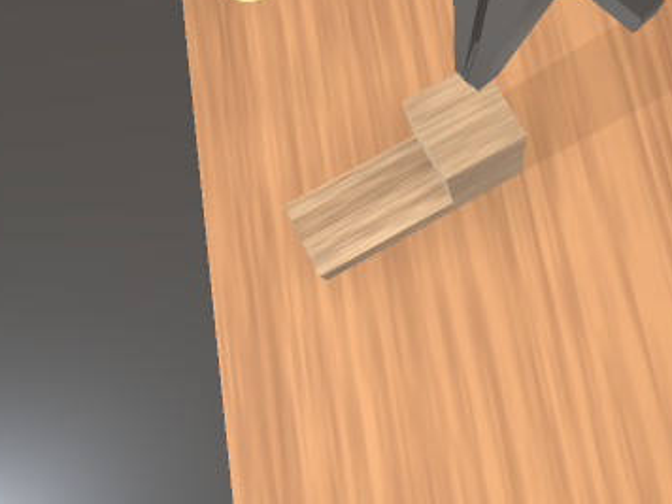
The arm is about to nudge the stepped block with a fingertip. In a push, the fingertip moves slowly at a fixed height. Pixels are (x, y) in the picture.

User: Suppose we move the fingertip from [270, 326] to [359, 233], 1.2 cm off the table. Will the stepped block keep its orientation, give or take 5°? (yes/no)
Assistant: yes
